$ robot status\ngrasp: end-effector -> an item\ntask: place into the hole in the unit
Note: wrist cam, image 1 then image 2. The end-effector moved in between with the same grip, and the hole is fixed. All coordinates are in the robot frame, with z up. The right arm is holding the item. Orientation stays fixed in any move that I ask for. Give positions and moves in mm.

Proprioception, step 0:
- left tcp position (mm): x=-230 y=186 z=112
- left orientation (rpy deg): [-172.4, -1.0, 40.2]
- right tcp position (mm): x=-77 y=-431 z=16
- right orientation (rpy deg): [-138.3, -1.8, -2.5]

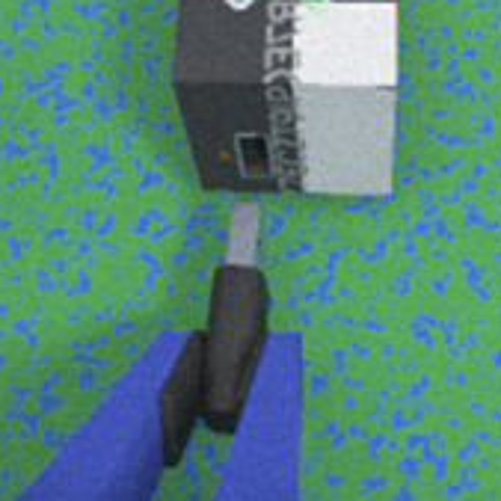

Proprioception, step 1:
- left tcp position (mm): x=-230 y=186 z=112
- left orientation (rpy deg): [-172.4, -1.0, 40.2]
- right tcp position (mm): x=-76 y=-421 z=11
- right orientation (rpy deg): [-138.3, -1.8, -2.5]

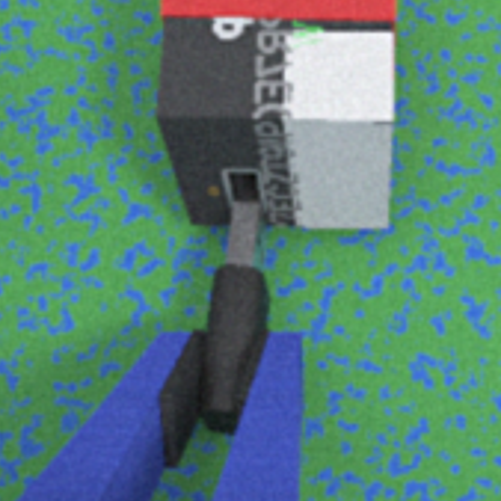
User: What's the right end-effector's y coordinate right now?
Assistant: -421 mm
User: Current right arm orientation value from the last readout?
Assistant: [-138.3, -1.8, -2.5]
